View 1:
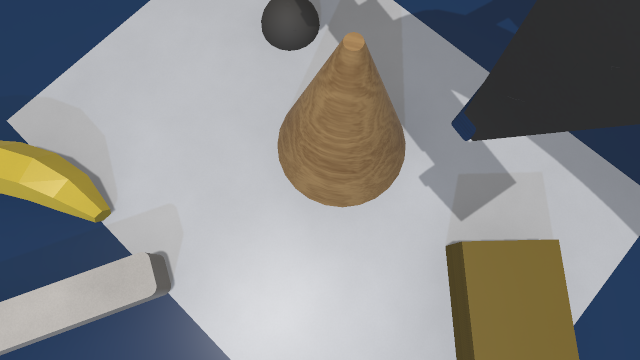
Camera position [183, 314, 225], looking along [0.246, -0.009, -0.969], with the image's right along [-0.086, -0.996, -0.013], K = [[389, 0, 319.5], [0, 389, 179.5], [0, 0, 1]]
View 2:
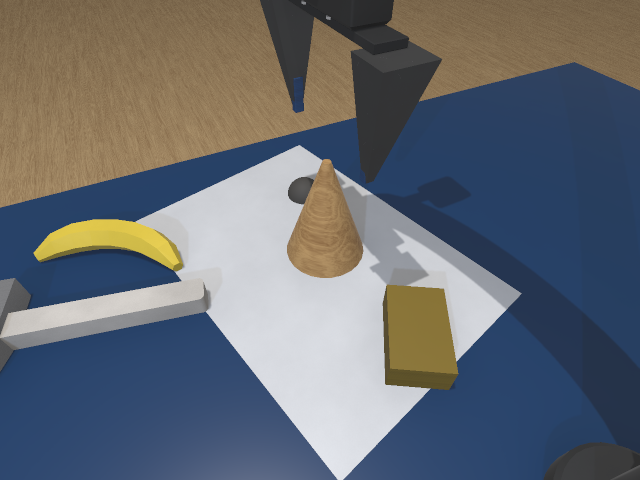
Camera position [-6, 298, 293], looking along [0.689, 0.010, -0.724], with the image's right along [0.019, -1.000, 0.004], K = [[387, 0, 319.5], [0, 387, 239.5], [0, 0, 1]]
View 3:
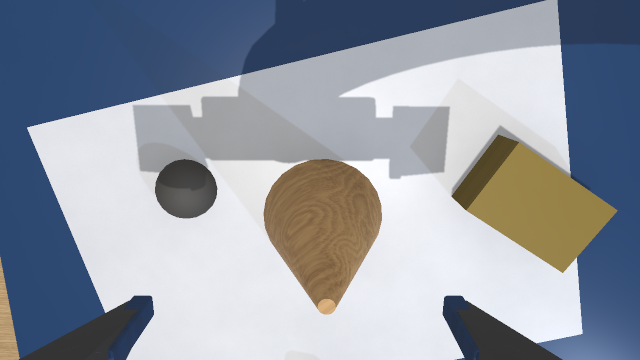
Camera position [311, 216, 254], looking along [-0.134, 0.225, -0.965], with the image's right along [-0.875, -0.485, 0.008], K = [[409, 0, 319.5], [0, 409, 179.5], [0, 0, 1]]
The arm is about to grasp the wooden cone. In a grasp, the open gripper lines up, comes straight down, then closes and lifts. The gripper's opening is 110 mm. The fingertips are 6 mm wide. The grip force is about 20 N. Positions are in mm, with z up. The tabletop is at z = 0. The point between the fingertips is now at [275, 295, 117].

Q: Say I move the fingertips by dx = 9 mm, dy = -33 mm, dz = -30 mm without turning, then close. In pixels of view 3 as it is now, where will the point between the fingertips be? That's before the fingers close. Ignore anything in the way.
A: [319, 198]

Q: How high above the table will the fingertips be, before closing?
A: 87 mm

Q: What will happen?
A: The fingers miss it, and close on air.
